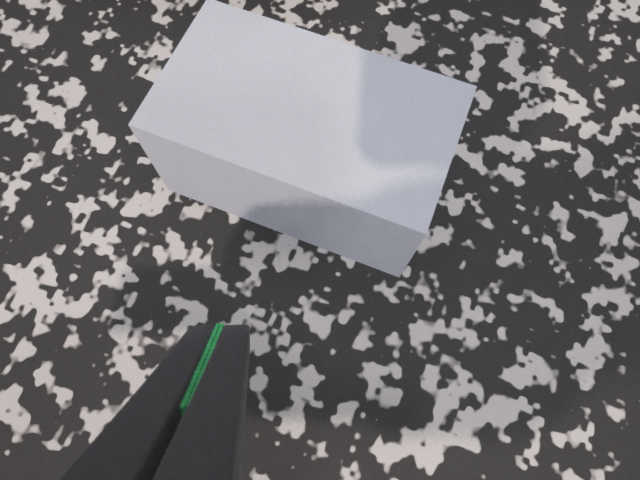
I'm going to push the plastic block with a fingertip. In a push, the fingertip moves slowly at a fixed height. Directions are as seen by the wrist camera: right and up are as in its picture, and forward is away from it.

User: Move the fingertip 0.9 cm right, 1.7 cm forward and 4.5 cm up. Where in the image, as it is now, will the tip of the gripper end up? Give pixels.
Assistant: (263, 169)

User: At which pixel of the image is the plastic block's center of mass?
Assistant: (307, 143)

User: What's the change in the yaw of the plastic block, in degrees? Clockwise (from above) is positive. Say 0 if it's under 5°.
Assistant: 7
